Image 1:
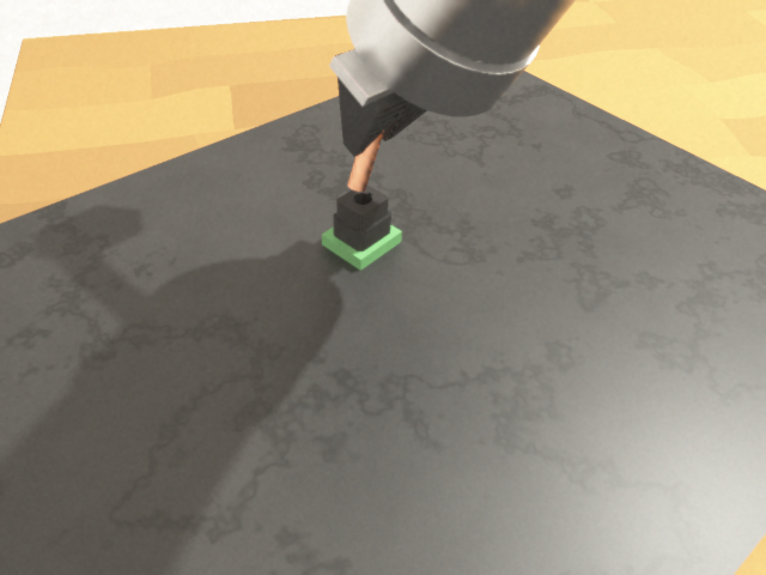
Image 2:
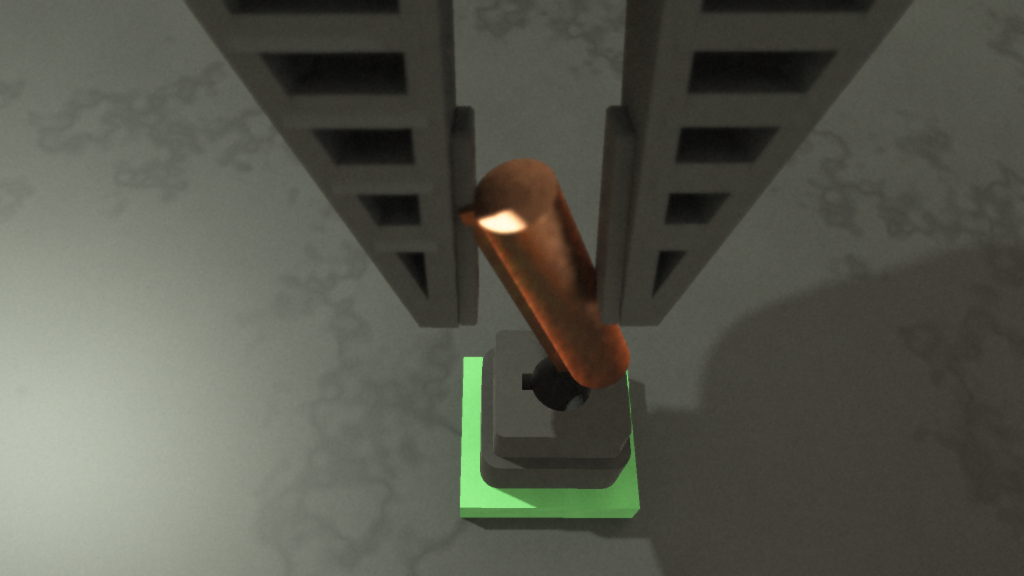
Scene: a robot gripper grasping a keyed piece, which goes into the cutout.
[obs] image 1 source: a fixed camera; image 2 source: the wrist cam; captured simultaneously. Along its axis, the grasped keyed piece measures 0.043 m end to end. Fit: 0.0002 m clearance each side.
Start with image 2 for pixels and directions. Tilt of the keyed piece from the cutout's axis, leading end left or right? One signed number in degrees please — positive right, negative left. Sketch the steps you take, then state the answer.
Leading end at x=598, y=359
30 mm back along its center line: x=547, y=258
If it were straight, that would be at x=637, y=257
The difference has a component of 85.3 px left
At about 8.19 px/mm, that's 85.3 / 8.19 = 10.4 mm
Its back end leans asin(10.4 / 30) = 20° that way, so its leading end points right
So: 20
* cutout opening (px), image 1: x=362, y=198
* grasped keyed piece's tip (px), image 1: x=356, y=187
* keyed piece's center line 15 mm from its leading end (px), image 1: x=364, y=161
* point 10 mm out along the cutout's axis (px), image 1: x=362, y=183
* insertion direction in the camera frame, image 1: [-0.03, 0.72, 0.69]
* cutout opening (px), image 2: x=561, y=382
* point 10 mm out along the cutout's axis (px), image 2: x=569, y=357
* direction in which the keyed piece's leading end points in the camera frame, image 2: [0.31, 0.49, 0.81]
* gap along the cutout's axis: 9.8 mm
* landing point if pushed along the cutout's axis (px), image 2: x=589, y=383
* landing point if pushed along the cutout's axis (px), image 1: x=356, y=202
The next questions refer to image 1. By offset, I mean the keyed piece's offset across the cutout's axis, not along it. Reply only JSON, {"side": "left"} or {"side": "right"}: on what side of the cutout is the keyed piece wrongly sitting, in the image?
{"side": "left"}
